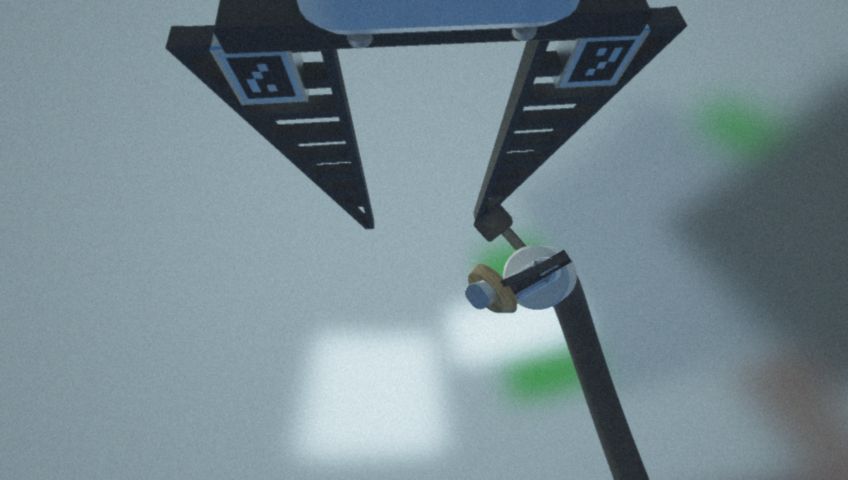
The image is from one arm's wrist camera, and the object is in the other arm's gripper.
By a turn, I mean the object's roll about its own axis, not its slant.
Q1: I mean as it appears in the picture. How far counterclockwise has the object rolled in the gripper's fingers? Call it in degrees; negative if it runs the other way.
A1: 9
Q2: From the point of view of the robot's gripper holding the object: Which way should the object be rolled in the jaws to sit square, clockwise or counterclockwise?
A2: Counterclockwise
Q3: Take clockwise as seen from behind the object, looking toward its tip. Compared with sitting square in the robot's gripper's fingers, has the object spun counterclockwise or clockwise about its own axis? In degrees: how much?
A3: 9° clockwise
